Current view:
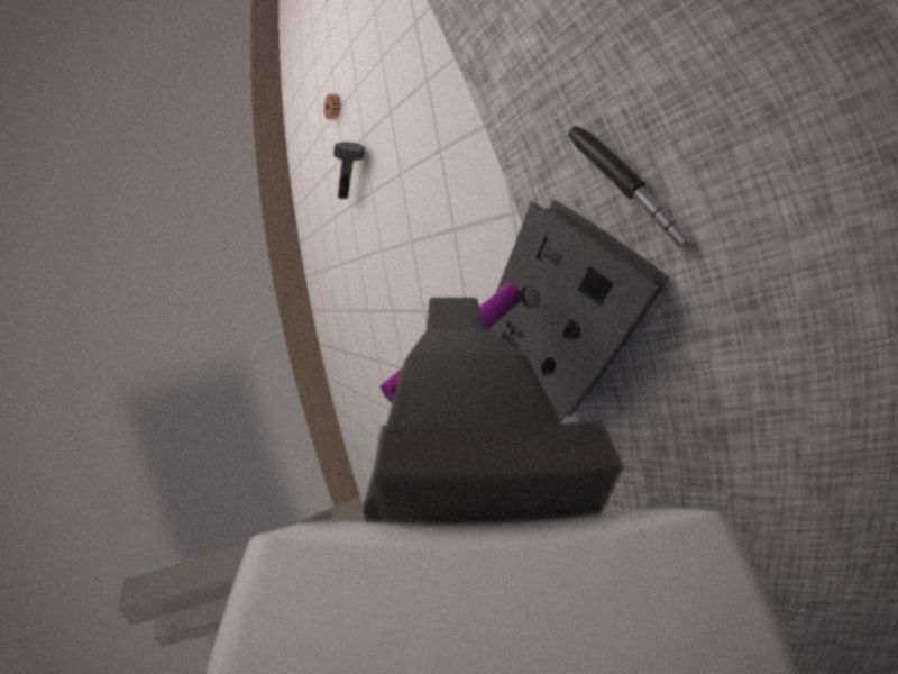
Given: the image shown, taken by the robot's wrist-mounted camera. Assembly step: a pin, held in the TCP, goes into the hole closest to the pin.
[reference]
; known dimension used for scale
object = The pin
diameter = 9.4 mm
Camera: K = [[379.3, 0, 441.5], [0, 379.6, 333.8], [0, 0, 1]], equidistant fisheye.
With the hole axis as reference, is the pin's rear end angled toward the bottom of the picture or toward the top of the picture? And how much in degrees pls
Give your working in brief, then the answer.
Tip at [512, 293]
50 mm back along its center line: [429, 363]
If it were straight, that would be at [420, 331]
The difference has a component of 32.8 px toward the bottom of the picture
At about 2.96 px/mm, that's 32.8 / 2.96 = 11.1 mm
Its rear end leans asin(11.1 / 50) = 13° that way, so its tip points toward the top of the picture
Final answer: down, 13°

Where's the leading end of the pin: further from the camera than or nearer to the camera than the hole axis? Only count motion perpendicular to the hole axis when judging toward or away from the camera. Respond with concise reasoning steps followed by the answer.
Tip at [512, 293], hole at [530, 297]
Gap along the axis ≈ 15.1 mm
Pushed straight in, it lands at [533, 285]
Its miss has a component of 7.2 px nearer to the camera
Scale that way ≈ 1.73 px/mm
Offset = 7.2 / 1.73 = 4.2 mm
Final answer: nearer

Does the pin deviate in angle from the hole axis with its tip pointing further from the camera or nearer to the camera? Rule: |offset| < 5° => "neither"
nearer

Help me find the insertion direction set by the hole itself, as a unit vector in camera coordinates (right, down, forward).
[0.73, -0.32, 0.60]

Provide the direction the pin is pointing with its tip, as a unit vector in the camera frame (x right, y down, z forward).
[0.68, -0.54, 0.50]

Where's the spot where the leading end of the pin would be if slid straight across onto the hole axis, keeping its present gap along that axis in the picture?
[510, 306]
